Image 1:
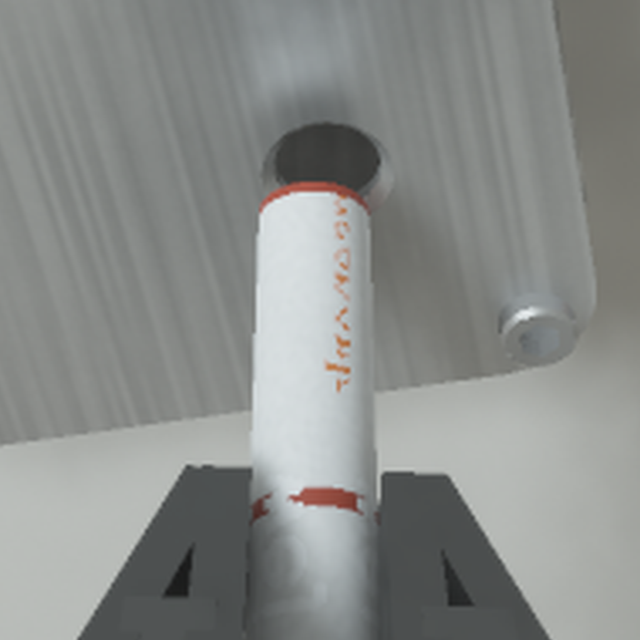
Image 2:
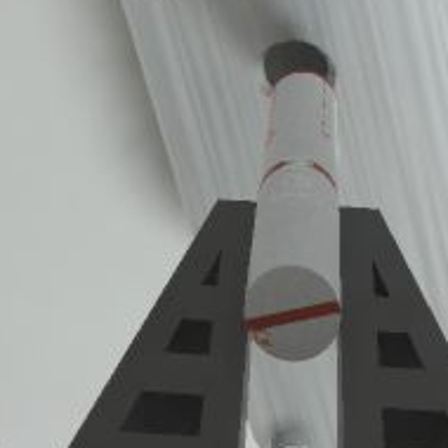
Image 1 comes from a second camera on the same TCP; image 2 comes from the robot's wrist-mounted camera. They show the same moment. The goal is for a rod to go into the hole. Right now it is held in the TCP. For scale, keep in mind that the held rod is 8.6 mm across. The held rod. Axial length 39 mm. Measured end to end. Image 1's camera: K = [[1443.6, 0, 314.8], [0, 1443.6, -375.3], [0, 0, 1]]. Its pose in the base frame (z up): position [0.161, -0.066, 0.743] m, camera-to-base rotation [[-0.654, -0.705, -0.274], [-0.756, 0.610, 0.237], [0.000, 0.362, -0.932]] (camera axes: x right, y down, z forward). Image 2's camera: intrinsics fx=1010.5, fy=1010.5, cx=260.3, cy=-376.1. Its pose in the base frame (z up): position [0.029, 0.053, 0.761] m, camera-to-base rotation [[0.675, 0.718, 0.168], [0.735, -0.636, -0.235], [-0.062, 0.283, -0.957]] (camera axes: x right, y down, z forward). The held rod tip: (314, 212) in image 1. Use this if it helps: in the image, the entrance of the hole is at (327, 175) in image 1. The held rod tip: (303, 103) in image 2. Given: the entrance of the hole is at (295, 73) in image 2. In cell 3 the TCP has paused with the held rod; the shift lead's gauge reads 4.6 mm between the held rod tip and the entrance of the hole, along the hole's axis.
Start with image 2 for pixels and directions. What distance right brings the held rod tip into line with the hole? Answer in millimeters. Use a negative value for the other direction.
-1
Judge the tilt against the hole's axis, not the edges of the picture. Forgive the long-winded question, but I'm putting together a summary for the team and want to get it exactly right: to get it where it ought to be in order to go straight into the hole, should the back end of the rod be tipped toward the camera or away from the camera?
Away
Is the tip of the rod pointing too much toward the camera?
No
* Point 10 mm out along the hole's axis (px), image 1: (328, 271)
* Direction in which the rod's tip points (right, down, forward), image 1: [0.00, -0.61, 0.79]
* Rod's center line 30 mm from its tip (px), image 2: (295, 248)
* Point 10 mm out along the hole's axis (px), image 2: (293, 131)
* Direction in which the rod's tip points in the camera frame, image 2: [0.07, 0.00, 1.00]
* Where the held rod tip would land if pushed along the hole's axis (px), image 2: (304, 77)
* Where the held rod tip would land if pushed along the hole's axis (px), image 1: (314, 170)
